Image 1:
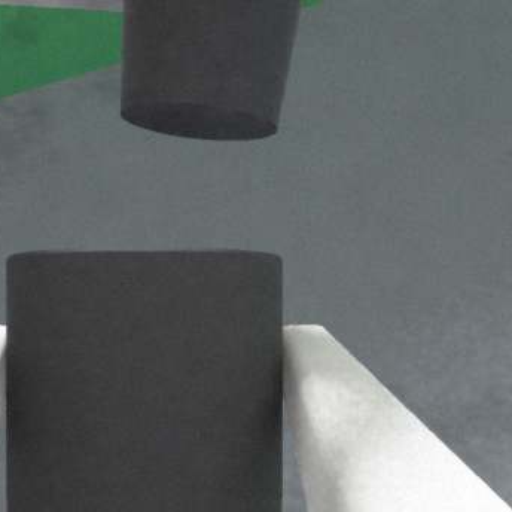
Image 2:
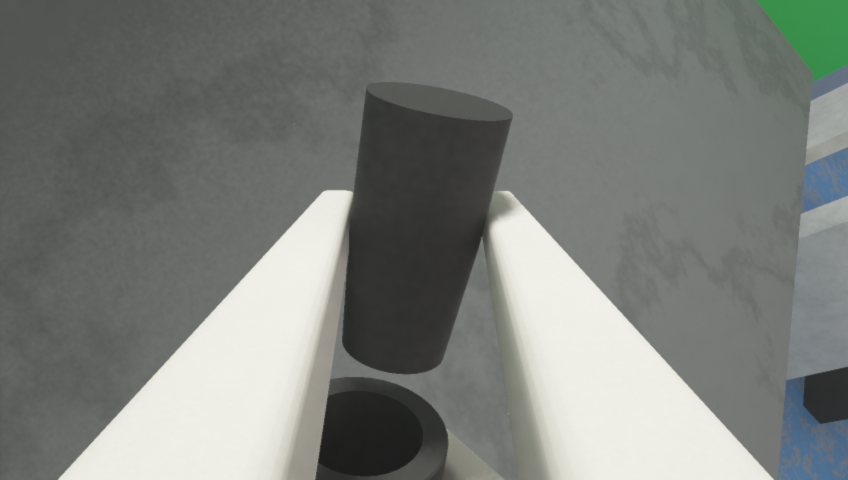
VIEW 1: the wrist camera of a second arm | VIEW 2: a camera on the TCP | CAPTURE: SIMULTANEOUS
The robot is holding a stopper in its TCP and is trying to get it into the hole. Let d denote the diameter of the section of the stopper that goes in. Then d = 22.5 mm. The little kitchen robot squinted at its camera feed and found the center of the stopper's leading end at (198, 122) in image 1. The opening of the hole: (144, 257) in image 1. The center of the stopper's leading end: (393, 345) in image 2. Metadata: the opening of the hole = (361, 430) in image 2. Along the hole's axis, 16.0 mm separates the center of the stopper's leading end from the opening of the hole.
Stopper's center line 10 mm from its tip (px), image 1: (207, 39)
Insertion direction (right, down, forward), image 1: [0.00, 1.00, 0.02]
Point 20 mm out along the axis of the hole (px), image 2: (371, 341)
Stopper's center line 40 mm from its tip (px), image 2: (433, 132)
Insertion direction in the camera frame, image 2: [-0.12, 0.88, 0.45]
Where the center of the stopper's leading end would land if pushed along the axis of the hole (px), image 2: (384, 414)
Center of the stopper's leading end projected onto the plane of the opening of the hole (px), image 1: (198, 257)
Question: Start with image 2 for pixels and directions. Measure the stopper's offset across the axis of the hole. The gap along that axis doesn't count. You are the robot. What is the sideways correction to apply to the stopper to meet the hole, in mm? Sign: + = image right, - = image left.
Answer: -3.9 mm
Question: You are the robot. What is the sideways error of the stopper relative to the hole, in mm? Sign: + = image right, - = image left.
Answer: +3.9 mm
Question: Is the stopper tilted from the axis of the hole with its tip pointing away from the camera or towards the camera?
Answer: Towards
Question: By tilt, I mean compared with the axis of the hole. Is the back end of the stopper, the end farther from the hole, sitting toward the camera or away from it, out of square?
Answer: Away from it
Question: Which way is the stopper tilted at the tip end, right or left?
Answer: Left
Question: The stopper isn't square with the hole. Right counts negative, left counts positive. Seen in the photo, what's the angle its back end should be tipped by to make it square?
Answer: 3°
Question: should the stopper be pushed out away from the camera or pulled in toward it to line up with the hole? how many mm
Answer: pulled in toward the camera, 5.2 mm
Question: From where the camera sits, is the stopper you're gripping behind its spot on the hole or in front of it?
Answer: Behind
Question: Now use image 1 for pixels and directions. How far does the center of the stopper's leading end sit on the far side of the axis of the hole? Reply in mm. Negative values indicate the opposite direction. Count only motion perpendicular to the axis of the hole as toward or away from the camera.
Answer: 0.7
